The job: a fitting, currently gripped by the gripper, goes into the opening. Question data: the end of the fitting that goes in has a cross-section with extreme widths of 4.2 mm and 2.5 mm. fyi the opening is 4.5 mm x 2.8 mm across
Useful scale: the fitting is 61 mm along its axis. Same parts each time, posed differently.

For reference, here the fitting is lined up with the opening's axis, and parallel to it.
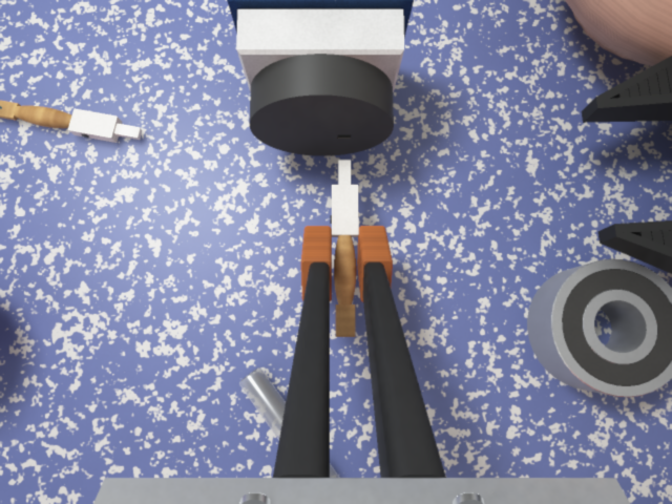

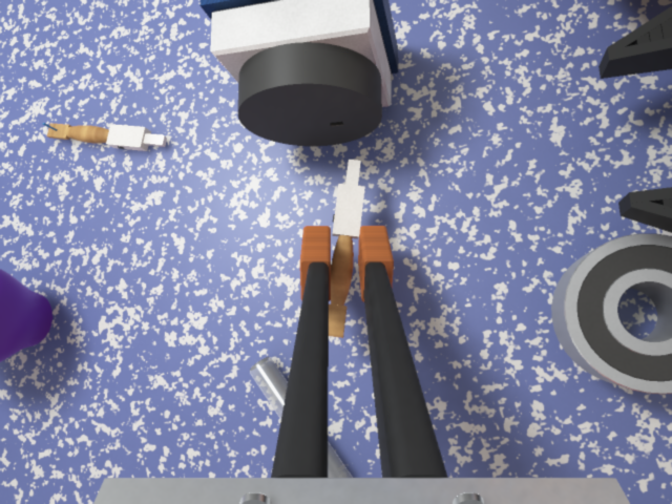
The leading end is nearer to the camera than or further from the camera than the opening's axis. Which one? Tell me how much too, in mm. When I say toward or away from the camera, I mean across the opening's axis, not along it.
further, 2 mm

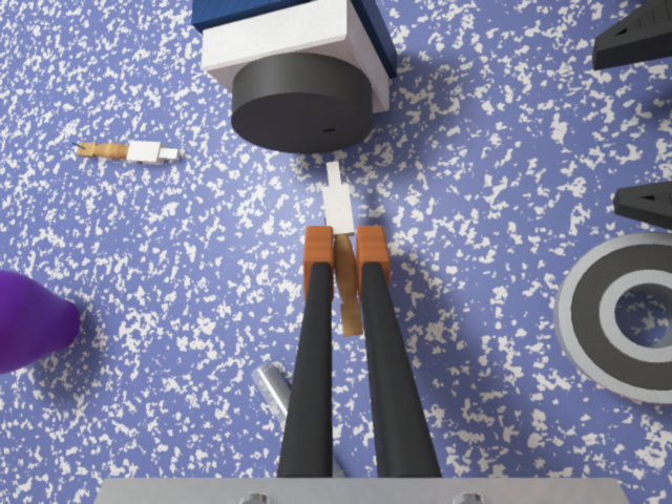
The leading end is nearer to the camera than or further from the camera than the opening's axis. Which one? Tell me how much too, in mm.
further, 3 mm
